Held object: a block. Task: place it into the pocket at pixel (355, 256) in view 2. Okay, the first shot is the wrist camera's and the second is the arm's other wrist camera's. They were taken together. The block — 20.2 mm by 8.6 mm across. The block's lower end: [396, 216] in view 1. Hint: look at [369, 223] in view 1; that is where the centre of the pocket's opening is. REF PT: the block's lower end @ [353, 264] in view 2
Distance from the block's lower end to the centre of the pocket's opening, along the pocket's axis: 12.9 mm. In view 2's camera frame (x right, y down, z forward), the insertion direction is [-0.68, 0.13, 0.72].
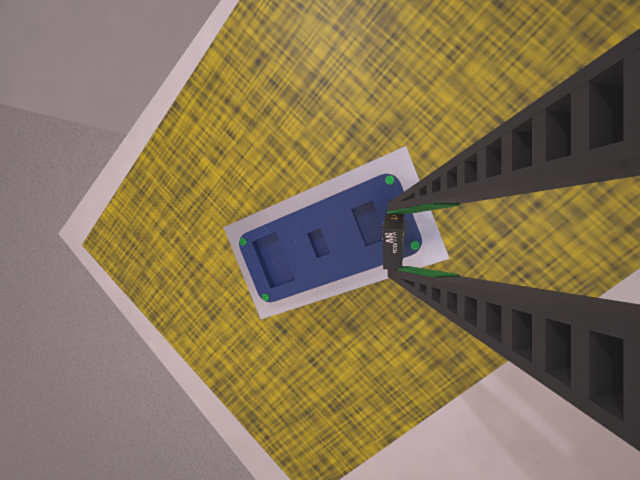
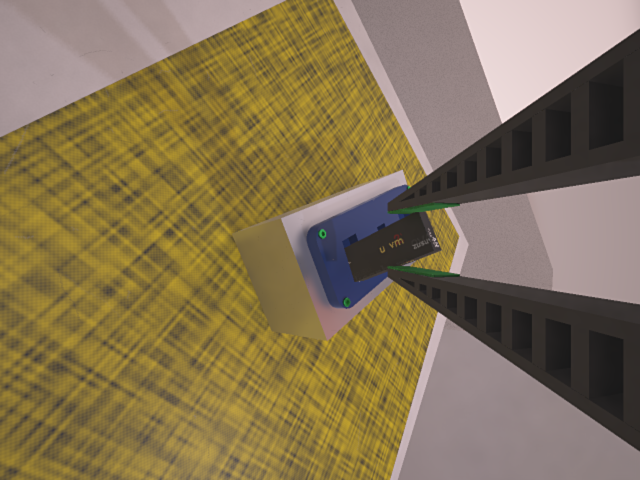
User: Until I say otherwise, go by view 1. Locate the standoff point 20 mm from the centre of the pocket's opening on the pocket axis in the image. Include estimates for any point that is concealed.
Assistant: [365, 226]
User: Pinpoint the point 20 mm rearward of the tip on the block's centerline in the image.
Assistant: [395, 227]
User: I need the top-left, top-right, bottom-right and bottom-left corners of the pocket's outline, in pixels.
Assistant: [351, 209], [372, 200], [387, 238], [365, 246]
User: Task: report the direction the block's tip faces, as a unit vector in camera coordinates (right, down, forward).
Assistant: [0.27, -0.38, 0.88]
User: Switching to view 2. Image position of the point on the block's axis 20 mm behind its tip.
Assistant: [381, 252]
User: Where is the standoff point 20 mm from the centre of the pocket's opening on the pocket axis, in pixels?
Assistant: [381, 253]
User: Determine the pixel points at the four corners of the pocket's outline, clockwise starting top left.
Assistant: [341, 241], [355, 233], [368, 270], [355, 280]
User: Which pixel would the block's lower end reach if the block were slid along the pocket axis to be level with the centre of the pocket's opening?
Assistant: [337, 266]
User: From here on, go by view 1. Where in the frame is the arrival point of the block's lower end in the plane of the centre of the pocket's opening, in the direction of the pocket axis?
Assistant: [396, 215]
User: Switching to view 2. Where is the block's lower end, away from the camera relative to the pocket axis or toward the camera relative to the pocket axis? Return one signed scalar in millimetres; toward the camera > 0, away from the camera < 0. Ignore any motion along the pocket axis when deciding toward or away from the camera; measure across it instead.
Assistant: +17.8
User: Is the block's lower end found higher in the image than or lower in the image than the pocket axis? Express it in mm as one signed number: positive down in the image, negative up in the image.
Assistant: +4.9
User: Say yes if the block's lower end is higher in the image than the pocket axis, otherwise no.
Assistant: No
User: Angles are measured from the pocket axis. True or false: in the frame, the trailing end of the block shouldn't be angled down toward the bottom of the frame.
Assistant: False
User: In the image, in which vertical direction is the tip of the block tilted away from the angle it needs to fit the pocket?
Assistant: Down
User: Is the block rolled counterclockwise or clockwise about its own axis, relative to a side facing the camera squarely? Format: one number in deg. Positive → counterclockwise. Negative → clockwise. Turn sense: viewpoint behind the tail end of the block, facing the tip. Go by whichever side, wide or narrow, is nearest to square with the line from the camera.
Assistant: -12.1
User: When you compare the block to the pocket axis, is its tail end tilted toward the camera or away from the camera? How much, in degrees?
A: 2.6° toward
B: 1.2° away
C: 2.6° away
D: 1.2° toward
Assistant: C
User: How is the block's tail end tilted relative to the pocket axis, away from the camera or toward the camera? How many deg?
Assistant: 2.6° away
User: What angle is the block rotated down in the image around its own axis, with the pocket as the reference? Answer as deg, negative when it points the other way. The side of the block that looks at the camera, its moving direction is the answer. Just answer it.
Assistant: -20.5
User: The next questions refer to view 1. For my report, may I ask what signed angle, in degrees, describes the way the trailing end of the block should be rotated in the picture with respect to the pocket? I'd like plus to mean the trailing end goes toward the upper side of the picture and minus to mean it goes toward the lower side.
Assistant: +15.3°
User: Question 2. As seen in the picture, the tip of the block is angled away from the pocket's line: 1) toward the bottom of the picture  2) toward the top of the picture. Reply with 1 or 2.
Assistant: 2
